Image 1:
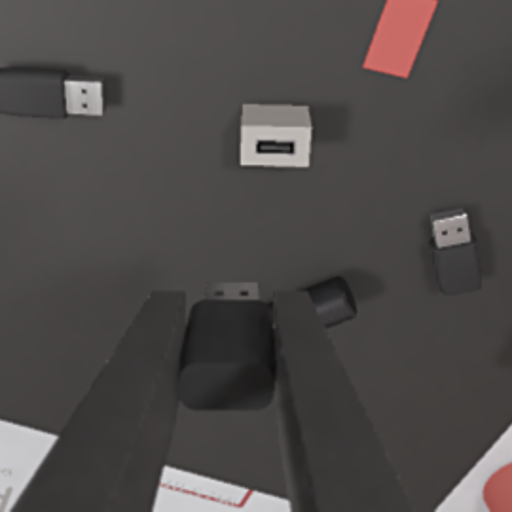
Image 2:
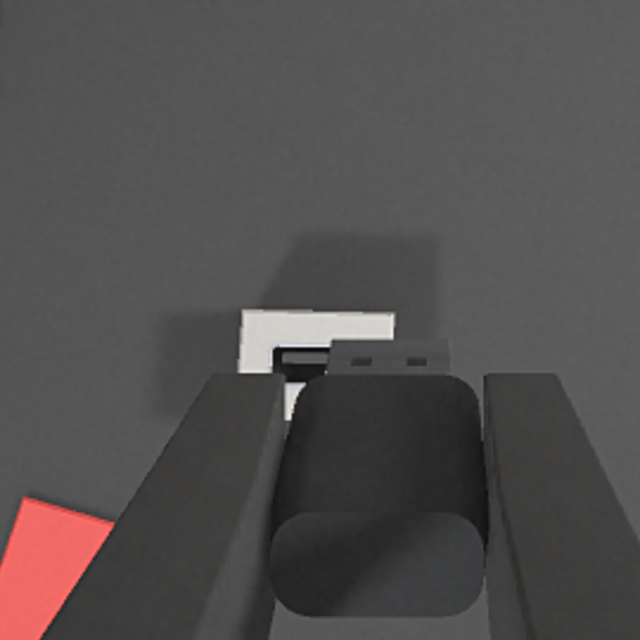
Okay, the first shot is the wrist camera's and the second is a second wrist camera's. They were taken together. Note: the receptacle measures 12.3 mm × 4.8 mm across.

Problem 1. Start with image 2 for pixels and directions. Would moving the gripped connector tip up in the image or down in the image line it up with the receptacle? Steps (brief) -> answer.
Leading end at (390, 359), receptacle at (315, 365)
Gap along the axis ≈ 56.8 mm
Pushed straight in, it lands at (394, 347)
Its miss has a component of 17.8 px up in the image
Scale that way ≈ 7.58 px/mm
Offset = 17.8 / 7.58 = 2.3 mm
So: down
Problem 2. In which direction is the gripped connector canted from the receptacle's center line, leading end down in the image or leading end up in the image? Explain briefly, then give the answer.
Leading end at (390, 359)
30 mm back along its center line: (379, 531)
If it were straight, that would be at (387, 372)
The difference has a component of 162.3 px down in the image
At about 14.61 px/mm, that's 162.3 / 14.61 = 11.1 mm
Its back end leans asin(11.1 / 30) = 22° that way, so its leading end points up in the image
So: up
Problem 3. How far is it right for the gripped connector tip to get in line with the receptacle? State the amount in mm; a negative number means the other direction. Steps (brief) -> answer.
Leading end at (390, 359), receptacle at (315, 365)
Gap along the axis ≈ 56.8 mm
Pushed straight in, it lands at (394, 347)
Its miss has a component of 78.6 px right
Scale that way ≈ 7.0 px/mm
Offset = 78.6 / 7.0 = 11.2 mm
So: -11.2
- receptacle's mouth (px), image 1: (275, 147)
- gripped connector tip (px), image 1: (232, 292)
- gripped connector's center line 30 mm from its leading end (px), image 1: (227, 371)
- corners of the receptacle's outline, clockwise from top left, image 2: (273, 346), (359, 348), (357, 384), (270, 382)
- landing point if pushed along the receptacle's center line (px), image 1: (240, 153)
